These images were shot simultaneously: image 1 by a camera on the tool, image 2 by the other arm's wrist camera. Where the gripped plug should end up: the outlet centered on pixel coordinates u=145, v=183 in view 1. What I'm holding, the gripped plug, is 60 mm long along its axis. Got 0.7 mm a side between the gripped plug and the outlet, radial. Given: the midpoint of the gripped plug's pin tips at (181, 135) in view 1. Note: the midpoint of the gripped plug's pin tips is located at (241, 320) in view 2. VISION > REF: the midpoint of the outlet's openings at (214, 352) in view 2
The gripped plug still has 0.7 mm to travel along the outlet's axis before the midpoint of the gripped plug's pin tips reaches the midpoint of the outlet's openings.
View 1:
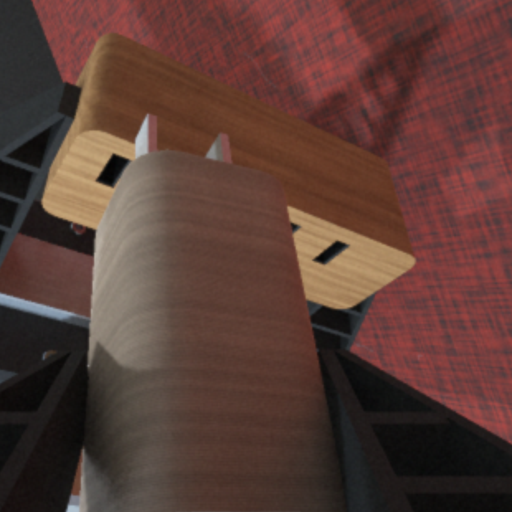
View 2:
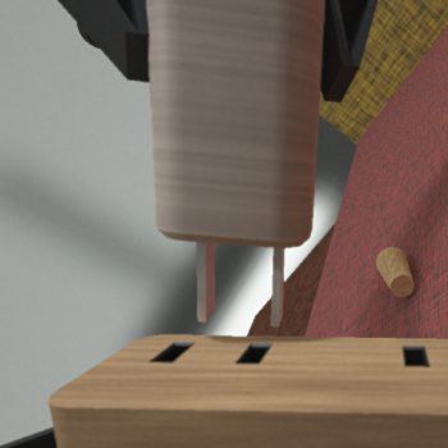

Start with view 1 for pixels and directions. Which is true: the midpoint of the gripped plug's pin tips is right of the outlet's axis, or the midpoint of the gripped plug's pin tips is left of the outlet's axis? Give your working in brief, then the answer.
Tip at (181, 135), outlet at (145, 183)
Gap along the axis ≈ 0.7 mm
Pushed straight in, it lands at (181, 132)
Its miss has a component of 33.1 px right
Scale that way ≈ 5.67 px/mm
Offset = 33.1 / 5.67 = 5.8 mm
Answer: Right
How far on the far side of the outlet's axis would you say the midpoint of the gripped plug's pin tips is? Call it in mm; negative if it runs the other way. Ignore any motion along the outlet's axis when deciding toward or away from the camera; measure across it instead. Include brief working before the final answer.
View 1: tip at (181, 135), outlet at (145, 183)
View 2: tip at (241, 320), outlet at (214, 352)
Let g be the gap along the axis, d the offset away from view 1's camera, and s the offset to the right in view 1
s ≈ 5.8 mm
In view 1 it looks -8.5 mm out along the axis: 0.74 g + 0.67 d - 0.02 s = -8.5
In view 2 it looks 5.3 mm out along the axis: 0.94 g - 0.35 d + 0.01 s = 5.3
Solving: g = 0.7 mm, d = -13.2 mm
Answer: -13.2
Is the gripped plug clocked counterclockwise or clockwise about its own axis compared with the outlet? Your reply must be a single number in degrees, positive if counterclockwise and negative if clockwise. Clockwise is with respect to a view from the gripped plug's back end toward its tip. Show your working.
Across its tip, its midline runs from (141, 125) to (220, 145)
Matched to the outlet, that would run from (143, 122) to (217, 148)
So it's rolled about 7° counterclockwise
Answer: 7
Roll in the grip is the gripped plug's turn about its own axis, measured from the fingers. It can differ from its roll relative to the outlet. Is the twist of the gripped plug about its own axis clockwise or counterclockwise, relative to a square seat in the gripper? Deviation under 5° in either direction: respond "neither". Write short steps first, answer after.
Across its tip, its midline runs from (141, 125) to (220, 145)
Square in the fingers, that would run from (139, 138) to (224, 133)
So it's rolled about 24° clockwise
Answer: Clockwise
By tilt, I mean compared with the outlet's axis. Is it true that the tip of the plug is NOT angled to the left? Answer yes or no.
no
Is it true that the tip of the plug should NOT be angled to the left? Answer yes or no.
yes
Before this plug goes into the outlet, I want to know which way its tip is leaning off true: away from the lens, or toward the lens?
Toward the lens
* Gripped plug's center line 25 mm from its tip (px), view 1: (189, 262)
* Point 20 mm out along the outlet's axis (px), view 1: (136, 273)
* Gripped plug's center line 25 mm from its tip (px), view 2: (243, 180)
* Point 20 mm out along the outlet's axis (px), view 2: (201, 221)
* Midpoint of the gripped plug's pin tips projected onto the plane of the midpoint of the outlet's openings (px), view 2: (242, 324)
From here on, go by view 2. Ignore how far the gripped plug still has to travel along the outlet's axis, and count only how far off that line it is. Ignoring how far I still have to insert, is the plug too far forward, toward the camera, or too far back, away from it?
It's too far back.
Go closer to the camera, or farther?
Closer.
